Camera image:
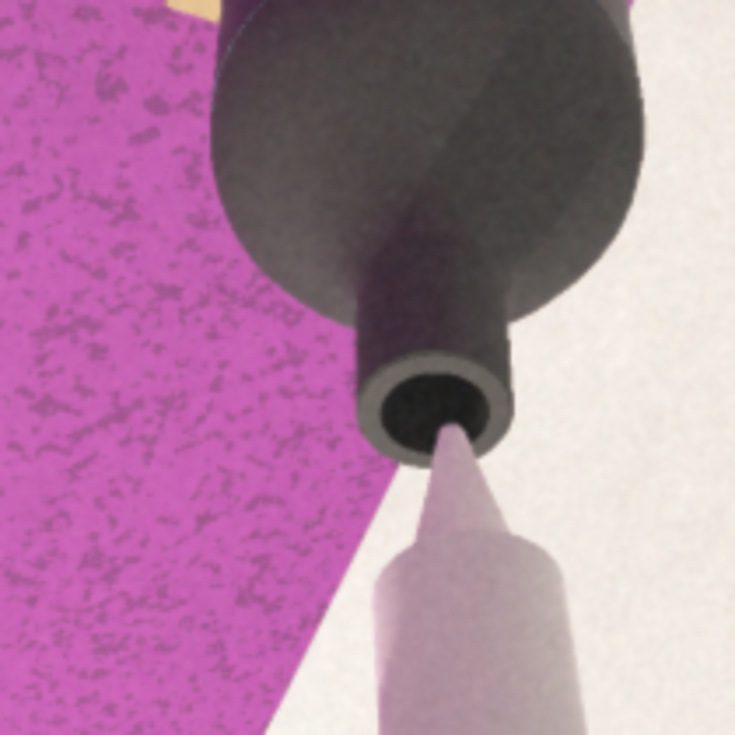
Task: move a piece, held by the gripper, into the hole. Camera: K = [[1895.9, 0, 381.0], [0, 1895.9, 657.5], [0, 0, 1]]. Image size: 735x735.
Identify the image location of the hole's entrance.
(435, 414)
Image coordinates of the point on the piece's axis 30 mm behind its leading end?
(479, 702)
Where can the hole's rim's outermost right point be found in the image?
(490, 412)
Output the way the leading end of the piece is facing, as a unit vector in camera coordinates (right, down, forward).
[-0.05, -0.76, 0.65]
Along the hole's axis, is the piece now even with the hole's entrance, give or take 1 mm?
No
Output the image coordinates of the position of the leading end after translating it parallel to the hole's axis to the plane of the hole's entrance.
(445, 275)
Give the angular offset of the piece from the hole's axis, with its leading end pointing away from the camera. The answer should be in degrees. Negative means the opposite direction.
0
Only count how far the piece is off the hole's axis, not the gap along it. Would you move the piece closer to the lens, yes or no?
No
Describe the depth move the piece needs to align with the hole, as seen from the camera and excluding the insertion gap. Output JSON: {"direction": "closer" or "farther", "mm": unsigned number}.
{"direction": "farther", "mm": 17}
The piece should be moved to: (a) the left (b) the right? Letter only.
a
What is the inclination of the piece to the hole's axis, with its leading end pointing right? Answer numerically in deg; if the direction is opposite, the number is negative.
-3
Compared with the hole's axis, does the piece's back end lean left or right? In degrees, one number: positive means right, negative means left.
3
